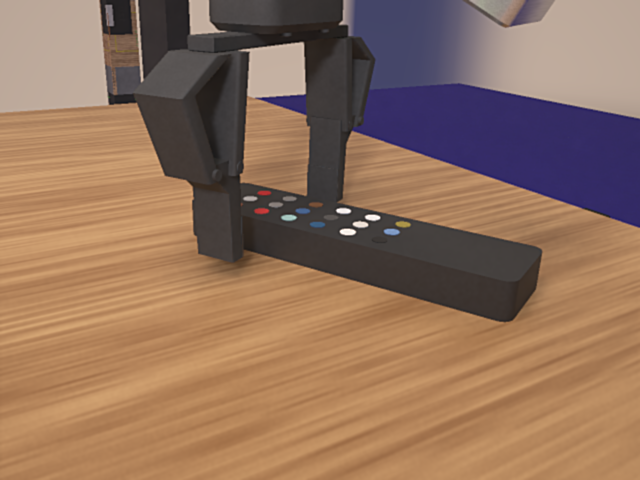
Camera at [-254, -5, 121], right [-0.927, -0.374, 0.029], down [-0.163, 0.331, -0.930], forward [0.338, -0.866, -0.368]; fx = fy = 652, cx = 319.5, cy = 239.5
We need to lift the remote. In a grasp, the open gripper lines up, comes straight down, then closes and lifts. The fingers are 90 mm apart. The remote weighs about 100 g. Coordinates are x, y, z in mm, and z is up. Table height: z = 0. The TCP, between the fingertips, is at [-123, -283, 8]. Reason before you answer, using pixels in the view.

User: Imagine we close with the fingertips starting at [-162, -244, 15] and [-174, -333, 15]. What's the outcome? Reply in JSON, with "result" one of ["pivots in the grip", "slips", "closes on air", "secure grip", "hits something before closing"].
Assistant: Open fingertips: [323, 252] and [404, 198]
Their height above the table: 15 mm
Way in: clear.
The fingers overlap it by 3 mm from their tips.
Width at the pads: 43 mm
Once gripped, the pads press on it head-on.
Weight: about 100 g
Center of mass: [352, 240], 3 mm horizontally from the middle of where it's gripped
The pads can hold that.
Answer: {"result": "secure grip"}
